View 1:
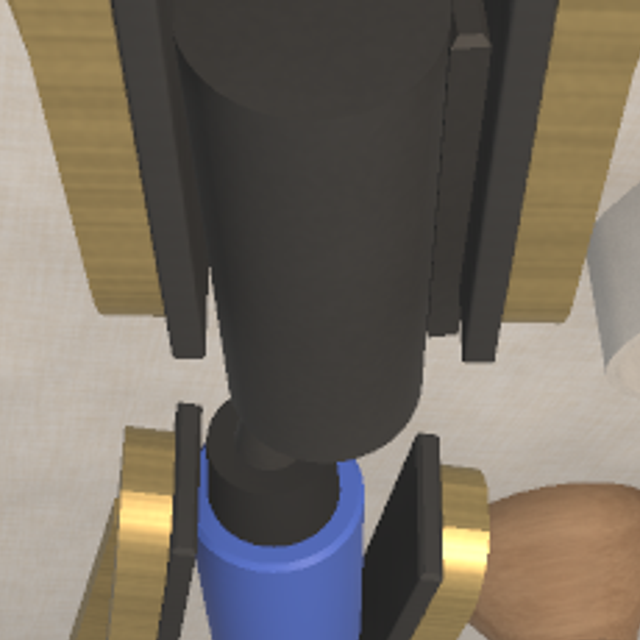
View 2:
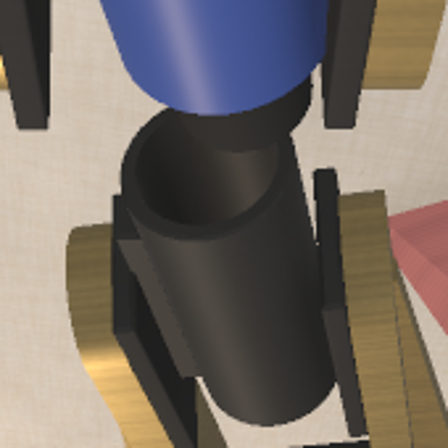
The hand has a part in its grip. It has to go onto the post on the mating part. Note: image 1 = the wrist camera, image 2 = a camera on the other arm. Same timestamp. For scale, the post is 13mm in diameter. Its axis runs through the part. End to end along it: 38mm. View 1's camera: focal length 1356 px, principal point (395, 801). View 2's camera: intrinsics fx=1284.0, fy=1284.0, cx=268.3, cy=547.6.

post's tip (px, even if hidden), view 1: (266, 403)
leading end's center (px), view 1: (325, 378)
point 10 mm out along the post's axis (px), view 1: (260, 329)
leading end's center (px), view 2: (206, 163)
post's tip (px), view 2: (255, 135)
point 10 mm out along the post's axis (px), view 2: (272, 199)
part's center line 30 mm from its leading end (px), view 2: (260, 329)
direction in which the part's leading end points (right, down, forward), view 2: [-0.16, -0.36, -0.92]
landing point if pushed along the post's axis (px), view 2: (198, 141)
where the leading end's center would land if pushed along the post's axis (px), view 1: (326, 402)
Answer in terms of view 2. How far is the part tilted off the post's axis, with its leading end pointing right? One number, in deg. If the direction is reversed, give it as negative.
0
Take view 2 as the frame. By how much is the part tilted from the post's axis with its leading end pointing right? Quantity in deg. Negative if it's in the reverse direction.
0
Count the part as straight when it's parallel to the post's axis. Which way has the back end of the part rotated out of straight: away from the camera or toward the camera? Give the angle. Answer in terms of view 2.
Toward the camera, 2°
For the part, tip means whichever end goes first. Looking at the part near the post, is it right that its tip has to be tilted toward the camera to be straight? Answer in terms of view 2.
Yes
